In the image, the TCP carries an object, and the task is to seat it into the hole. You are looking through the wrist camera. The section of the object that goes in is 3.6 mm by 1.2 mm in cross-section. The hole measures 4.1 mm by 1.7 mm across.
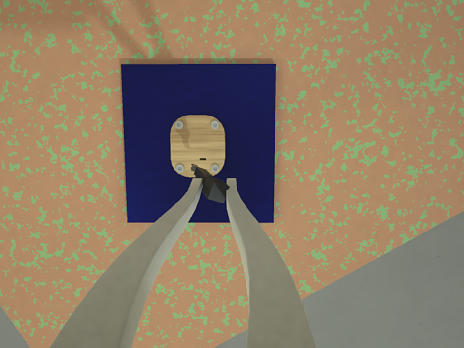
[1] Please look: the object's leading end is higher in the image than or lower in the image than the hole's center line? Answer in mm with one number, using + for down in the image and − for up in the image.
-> +2.3

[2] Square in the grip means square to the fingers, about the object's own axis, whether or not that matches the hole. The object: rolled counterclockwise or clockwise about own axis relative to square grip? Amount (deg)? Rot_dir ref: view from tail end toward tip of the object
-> Can't tell exactly from this view: somewhere between 42 deg clockwise and 4 deg clockwise. I'd look again from closer, or from another side.

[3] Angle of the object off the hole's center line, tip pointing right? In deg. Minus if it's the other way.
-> -16

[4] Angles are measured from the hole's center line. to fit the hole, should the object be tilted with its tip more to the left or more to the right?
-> right

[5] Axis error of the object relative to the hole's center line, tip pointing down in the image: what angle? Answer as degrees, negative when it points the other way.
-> -5

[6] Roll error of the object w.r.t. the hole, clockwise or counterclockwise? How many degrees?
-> Hard to tell from this view: somewhere between 25 deg clockwise and 14 deg counterclockwise. A closer look or another angle would help.

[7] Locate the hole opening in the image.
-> (202, 159)

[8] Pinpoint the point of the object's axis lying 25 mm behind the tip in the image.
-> (202, 174)

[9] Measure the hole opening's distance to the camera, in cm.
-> 20.4 cm

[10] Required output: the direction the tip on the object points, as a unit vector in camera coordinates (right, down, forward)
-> [-0.27, -0.21, 0.94]

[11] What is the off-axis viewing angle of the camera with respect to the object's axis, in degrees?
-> 15

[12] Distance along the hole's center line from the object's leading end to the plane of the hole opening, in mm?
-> Hard to tell from nearly end-on: probably 0 to 19 mm. A side view would help.

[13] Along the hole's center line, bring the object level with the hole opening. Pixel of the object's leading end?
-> (196, 163)

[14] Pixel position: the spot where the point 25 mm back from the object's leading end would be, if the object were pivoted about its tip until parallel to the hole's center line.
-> (188, 170)
